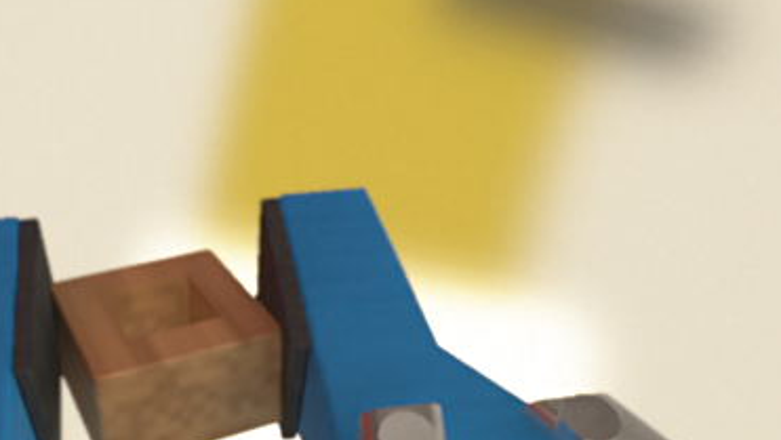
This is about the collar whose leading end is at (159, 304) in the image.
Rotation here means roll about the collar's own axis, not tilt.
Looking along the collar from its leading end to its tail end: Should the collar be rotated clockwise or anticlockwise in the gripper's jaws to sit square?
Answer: clockwise

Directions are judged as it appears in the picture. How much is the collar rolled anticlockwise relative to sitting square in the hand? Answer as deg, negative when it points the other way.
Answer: 17

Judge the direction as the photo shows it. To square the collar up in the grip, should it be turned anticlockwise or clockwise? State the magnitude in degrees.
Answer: 17° clockwise

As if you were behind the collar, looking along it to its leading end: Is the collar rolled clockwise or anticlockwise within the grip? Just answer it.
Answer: clockwise
